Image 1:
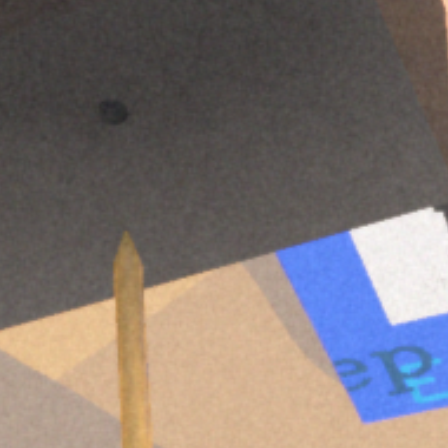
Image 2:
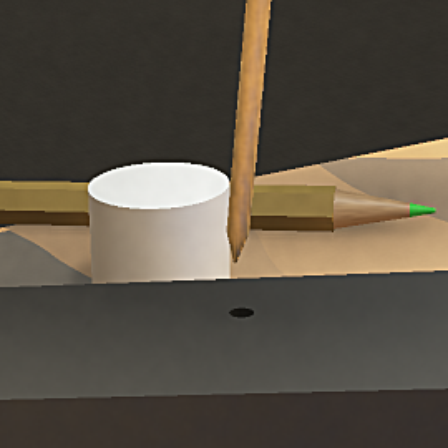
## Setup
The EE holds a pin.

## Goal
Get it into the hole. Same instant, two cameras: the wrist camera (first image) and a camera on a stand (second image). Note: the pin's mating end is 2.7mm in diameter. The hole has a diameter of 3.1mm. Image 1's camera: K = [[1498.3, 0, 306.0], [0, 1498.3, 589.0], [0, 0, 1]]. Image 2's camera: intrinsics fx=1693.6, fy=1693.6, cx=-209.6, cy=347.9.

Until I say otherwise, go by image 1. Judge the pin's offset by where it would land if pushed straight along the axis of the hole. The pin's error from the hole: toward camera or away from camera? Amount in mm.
Away from camera, 5.9 mm.

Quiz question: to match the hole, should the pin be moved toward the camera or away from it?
Toward it

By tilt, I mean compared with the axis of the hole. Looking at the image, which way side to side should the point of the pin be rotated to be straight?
Right

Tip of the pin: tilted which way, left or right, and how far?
6° to the left

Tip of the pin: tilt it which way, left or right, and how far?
6° to the right

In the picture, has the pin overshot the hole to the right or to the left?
It has overshot to the right.

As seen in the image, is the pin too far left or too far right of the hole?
Too far right
